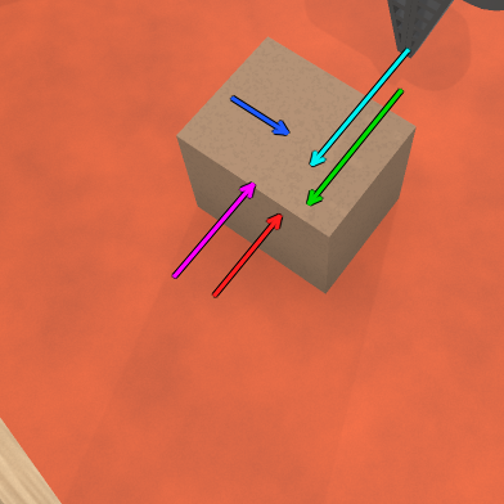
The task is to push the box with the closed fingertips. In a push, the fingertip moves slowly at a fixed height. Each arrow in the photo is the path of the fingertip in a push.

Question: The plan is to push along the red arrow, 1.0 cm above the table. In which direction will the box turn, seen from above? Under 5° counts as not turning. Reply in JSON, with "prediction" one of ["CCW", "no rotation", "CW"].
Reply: {"prediction": "no rotation"}

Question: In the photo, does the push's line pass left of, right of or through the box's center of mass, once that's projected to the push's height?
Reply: Through it

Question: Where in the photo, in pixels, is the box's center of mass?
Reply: [297, 169]

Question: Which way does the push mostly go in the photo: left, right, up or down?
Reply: up

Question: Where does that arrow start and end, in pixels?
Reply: From [214, 295] to [279, 216]
